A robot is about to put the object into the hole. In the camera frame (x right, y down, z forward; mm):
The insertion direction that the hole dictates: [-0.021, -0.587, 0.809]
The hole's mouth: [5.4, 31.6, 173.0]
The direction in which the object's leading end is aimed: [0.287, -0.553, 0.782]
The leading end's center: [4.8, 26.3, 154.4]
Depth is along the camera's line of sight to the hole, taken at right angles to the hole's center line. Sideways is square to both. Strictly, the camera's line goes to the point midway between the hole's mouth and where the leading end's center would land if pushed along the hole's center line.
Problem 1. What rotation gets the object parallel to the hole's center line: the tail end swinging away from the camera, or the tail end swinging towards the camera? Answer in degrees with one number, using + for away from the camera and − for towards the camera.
2
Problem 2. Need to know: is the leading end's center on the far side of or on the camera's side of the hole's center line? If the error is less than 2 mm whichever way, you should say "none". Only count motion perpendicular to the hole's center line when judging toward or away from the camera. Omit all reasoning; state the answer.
Camera's side
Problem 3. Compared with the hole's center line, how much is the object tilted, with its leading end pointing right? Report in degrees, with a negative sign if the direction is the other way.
18
